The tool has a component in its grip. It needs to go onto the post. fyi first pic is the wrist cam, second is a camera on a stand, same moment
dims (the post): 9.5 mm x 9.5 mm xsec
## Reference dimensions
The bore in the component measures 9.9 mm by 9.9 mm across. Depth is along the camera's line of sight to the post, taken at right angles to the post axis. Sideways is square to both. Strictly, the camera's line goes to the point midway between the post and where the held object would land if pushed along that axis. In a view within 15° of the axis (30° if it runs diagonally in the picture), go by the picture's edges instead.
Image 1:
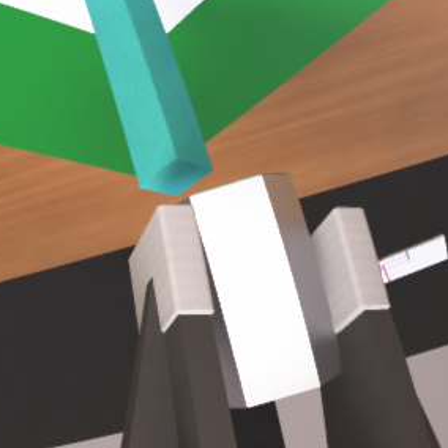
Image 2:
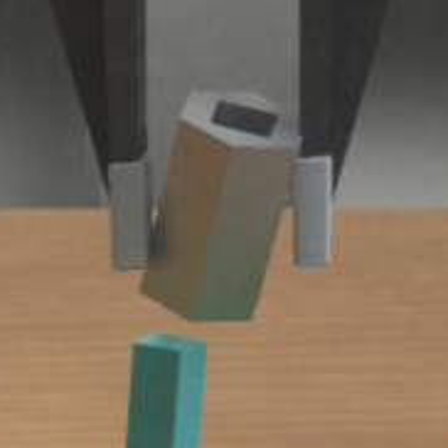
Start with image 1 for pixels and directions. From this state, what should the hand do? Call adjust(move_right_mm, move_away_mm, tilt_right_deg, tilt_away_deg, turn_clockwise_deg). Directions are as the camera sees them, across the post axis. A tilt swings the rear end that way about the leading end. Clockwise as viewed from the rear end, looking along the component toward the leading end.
adjust(-6.8, 4.4, -1, -19, 22)
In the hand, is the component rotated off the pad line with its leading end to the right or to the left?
Left
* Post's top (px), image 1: [176, 178]
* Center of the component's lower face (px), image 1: [223, 192]
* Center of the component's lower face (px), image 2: [200, 293]
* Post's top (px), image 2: [170, 341]
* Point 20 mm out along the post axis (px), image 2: [180, 221]
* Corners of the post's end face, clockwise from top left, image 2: [131, 341], [160, 332], [209, 341], [181, 351]
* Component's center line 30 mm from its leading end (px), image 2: [241, 129]
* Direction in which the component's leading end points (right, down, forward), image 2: [-0.14, 0.80, 0.59]
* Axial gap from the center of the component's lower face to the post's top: 7.1 mm
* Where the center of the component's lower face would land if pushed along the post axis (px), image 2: [196, 334]
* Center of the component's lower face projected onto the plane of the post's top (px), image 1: [211, 154]
